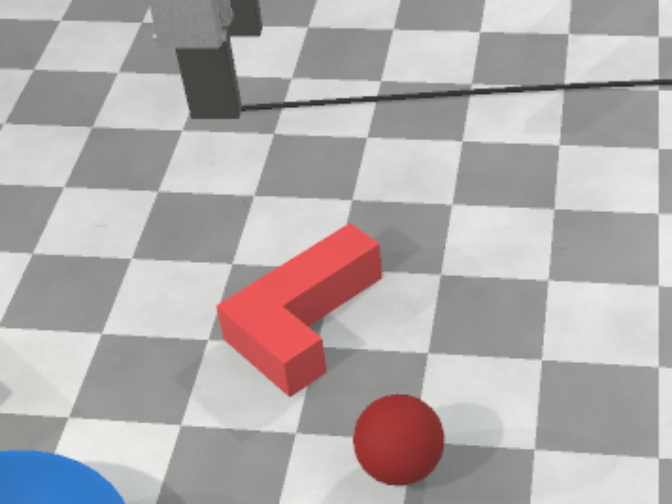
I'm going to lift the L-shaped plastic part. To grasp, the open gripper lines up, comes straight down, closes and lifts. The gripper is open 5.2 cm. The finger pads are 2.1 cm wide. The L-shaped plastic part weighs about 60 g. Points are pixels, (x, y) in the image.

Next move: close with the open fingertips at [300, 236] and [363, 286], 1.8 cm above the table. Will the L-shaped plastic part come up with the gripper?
Yes
